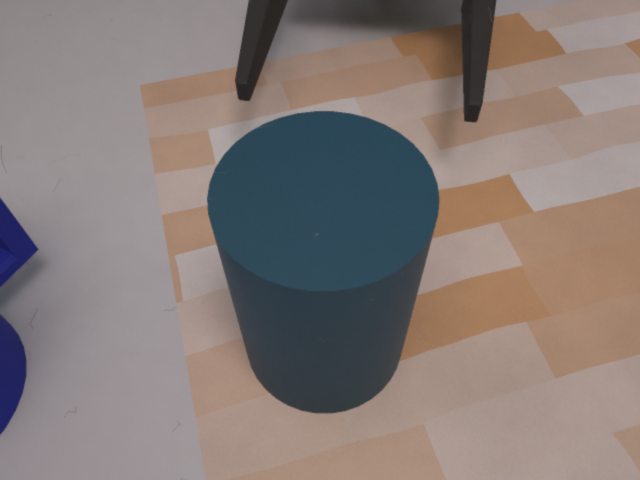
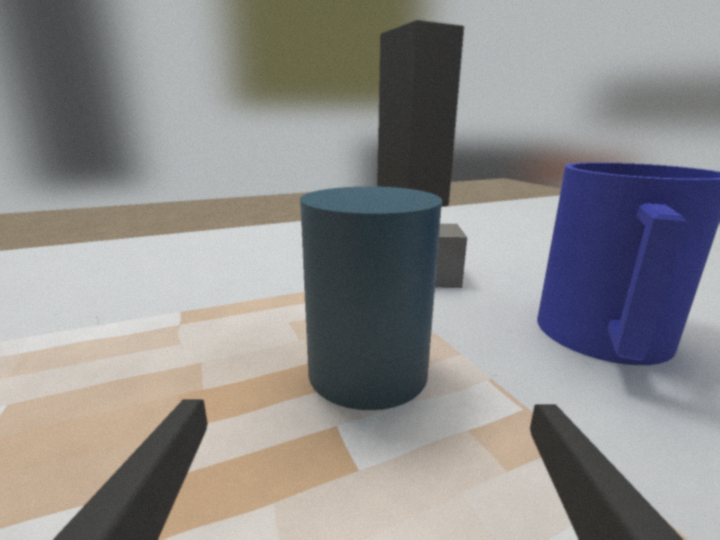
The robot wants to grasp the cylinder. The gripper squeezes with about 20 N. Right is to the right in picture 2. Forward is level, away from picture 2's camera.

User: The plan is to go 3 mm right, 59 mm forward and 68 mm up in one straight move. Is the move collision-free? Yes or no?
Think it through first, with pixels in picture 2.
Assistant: Path of the gripper's tip: (368, 414) to (377, 156)
Height above the table: 47 mm to 116 mm
Nothing is in the way.
Answer: Yes
